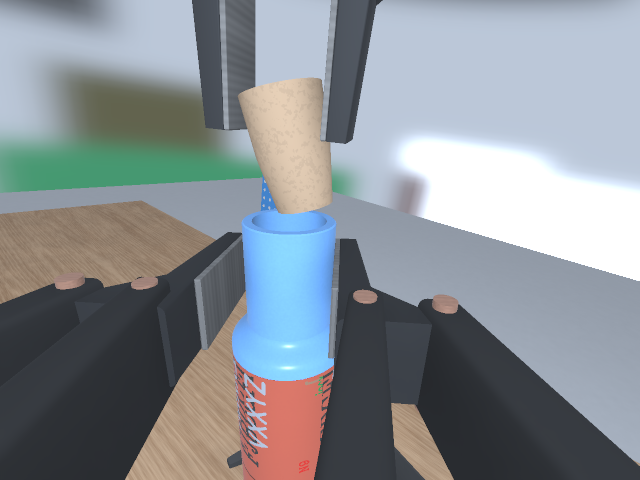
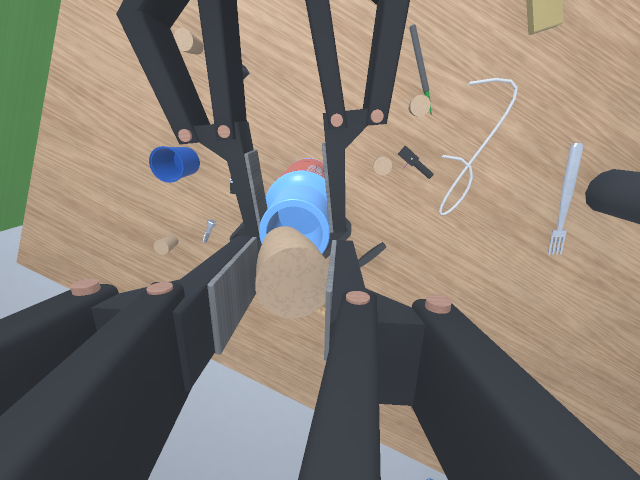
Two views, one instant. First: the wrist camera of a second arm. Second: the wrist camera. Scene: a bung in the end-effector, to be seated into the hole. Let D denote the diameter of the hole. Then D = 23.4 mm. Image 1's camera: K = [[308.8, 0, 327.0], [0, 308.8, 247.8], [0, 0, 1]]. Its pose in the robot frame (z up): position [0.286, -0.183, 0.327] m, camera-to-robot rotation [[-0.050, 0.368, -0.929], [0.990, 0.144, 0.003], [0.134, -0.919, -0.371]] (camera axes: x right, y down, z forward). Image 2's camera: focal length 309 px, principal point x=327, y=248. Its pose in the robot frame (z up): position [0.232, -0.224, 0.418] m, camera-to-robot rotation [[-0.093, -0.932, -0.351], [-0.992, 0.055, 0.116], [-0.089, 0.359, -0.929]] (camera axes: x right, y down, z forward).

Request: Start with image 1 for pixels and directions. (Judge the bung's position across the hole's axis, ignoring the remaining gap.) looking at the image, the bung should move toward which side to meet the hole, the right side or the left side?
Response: the left side
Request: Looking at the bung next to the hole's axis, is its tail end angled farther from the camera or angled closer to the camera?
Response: farther
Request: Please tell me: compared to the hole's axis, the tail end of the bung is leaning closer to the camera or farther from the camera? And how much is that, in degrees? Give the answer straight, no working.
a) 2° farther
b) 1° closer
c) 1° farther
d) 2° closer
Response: a
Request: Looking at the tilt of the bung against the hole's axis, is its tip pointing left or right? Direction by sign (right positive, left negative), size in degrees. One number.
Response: 13
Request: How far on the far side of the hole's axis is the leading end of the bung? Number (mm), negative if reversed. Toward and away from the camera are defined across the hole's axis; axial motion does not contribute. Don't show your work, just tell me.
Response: 3.5
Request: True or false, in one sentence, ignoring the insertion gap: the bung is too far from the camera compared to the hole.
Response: True, it is too far from the camera.
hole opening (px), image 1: x=289, y=219
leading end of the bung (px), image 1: x=305, y=205
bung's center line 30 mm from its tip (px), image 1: x=283, y=105
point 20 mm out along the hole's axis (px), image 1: x=289, y=153
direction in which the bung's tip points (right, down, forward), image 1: [0.18, 0.92, 0.34]
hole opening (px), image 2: x=294, y=234
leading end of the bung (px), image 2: x=284, y=247
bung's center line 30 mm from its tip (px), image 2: x=293, y=278
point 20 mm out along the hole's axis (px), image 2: x=289, y=251
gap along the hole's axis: 3.8 mm
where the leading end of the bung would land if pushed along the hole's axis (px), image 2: x=285, y=244
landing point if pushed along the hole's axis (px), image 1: x=305, y=217
